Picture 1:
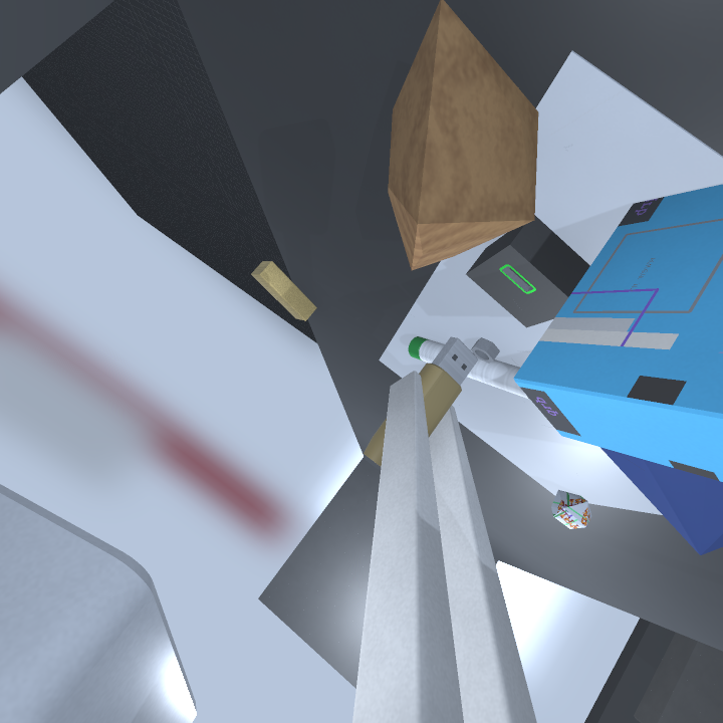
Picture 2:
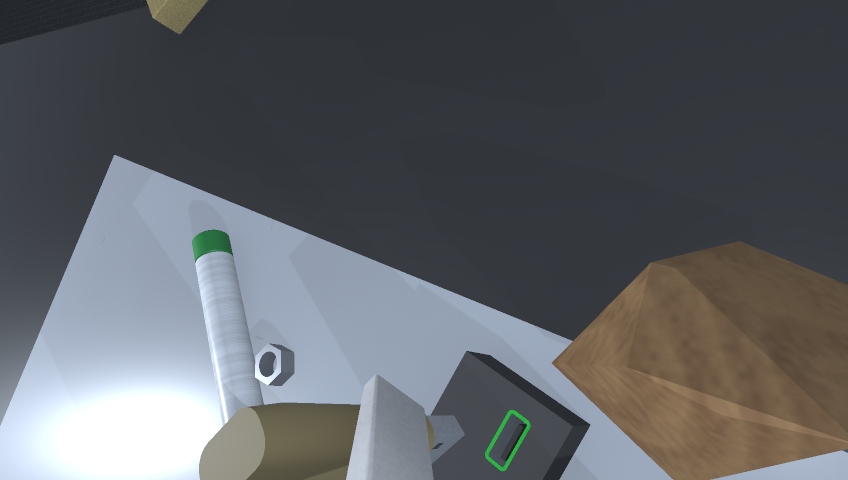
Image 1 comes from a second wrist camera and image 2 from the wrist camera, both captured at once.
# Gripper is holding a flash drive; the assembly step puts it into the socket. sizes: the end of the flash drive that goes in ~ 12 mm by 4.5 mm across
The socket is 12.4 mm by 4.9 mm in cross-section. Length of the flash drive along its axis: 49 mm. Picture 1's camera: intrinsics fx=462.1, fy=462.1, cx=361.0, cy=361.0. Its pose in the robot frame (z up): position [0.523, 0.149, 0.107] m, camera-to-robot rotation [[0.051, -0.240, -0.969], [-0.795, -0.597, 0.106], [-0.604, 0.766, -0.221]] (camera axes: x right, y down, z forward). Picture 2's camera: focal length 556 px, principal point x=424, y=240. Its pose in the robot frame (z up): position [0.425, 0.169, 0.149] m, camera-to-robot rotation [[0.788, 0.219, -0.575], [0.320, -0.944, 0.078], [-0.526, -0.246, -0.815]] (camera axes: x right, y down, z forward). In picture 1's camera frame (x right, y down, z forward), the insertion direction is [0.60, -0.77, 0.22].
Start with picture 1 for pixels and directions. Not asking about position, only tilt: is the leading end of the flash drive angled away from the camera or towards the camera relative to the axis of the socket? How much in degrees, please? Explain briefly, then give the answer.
If it were straight, the flash drive would be seen about 68° from end-on
It's seen about 72° from end-on
Its rear end leans 72 - 68 = 4° away from the camera, so its leading end points towards the camera
So: 4° towards
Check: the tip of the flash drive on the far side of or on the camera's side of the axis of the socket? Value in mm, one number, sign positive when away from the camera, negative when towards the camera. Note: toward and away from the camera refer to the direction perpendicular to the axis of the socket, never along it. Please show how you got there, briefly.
Picture 1: leading end at x=464, y=348, socket at x=517, y=279
Picture 2: leading end at x=439, y=442, socket at x=507, y=440
Let g be the gap along the axis, d the offset away from picture 1's camera, and s the offset to the right in picture 1
s ≈ -0.7 mm
In picture 1 it looks 28.0 mm out along the axis: 0.85 g + 0.52 d = 28.0
In picture 2 it looks 13.4 mm out along the axis: 0.4 g + 0.82 d + 0.4 s = 13.4
Solving: g = 32.4 mm, d = 0.9 mm
So: 0.9
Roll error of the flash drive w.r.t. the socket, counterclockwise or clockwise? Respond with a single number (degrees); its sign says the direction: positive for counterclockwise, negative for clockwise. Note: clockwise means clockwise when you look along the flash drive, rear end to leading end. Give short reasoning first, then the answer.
Across its leading end, its midline runs from x=454, y=337 to x=474, y=358
Matched to the socket, that would run from x=451, y=337 to x=478, y=358
So it's rolled about 20° clockwise
So: -20
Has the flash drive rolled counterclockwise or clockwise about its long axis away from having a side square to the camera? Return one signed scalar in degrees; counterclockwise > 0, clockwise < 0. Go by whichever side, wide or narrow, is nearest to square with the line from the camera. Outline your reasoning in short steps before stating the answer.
Across its leading end, its midline runs from x=454, y=337 to x=474, y=358
Square to the camera, that would run from x=450, y=338 to x=479, y=358
So it's rolled about 35° clockwise
So: -35
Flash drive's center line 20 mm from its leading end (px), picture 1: x=431, y=394
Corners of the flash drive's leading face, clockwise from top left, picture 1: x=450, y=336, x=458, y=337, x=479, y=359, x=470, y=357
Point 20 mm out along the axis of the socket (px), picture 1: x=487, y=321
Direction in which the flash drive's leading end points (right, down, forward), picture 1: [0.60, -0.79, 0.16]
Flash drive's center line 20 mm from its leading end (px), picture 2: x=374, y=446
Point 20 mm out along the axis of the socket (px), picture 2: x=470, y=444
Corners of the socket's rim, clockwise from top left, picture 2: x=511, y=412, x=527, y=424, x=502, y=468, x=487, y=455
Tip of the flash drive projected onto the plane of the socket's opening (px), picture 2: x=505, y=436
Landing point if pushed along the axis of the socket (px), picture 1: x=515, y=279
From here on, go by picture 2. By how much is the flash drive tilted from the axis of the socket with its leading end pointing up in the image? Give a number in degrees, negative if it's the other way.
-1
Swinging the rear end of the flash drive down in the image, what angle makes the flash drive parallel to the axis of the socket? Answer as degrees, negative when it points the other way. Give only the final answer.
1
